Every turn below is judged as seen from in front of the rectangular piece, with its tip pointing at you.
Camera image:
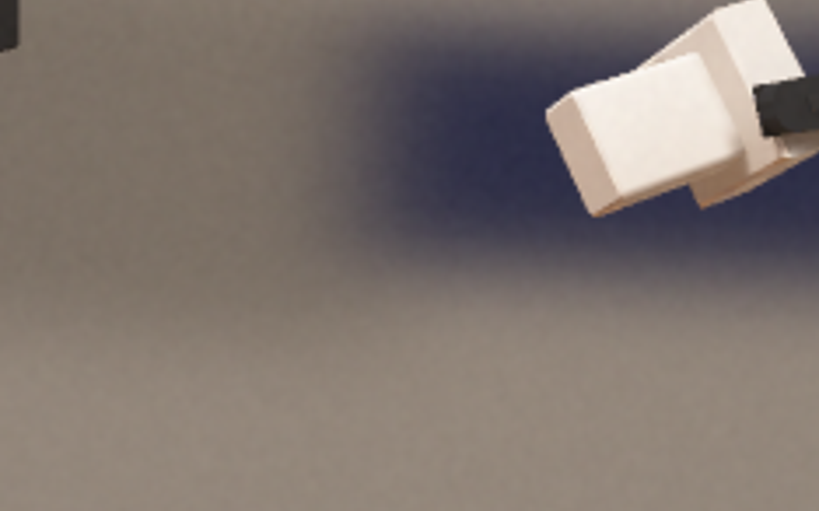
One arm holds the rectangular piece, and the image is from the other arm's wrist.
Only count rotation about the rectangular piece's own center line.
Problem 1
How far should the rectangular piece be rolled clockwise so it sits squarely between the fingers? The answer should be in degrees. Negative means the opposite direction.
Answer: 14
